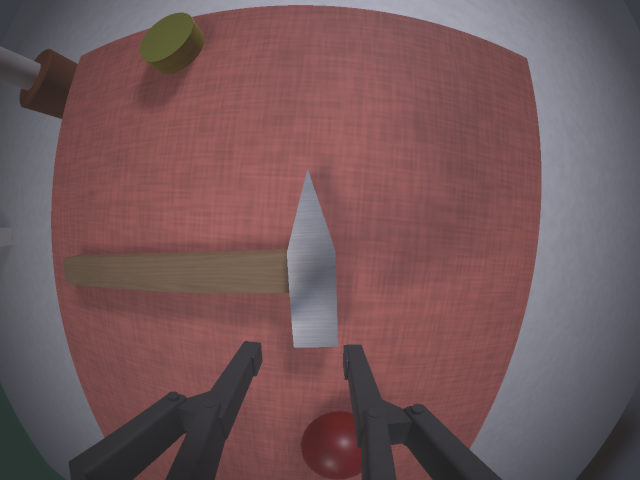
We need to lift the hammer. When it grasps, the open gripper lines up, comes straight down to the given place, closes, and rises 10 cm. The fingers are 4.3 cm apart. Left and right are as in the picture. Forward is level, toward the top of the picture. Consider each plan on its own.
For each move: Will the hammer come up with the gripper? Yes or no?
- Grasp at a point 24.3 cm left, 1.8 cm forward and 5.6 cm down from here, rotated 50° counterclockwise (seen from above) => No
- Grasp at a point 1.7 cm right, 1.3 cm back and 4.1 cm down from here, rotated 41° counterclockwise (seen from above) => No
